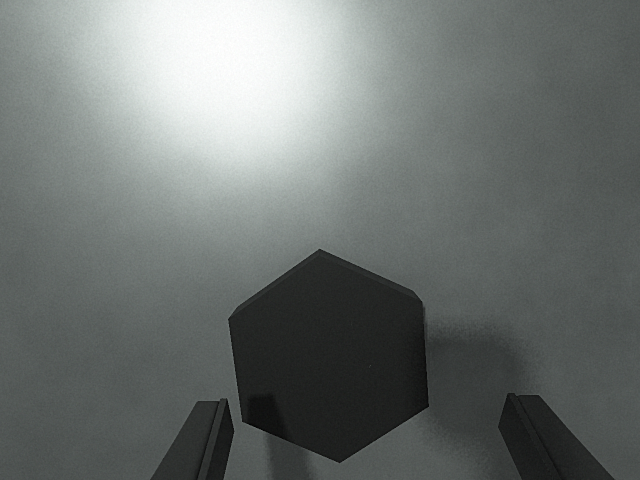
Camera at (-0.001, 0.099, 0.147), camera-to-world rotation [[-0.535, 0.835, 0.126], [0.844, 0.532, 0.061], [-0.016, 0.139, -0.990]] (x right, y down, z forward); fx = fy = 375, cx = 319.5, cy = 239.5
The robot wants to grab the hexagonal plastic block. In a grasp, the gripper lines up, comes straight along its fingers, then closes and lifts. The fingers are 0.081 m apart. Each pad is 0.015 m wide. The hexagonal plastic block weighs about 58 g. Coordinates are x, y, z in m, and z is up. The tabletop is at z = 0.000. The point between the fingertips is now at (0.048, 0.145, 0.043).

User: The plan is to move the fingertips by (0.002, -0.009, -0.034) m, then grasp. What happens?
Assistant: It's held firmly, and lifts cleanly.

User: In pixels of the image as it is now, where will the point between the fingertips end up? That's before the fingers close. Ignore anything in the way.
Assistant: (333, 352)

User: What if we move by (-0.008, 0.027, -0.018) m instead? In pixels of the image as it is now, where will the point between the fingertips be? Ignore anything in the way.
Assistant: (437, 402)

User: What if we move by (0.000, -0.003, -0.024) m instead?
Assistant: (351, 368)
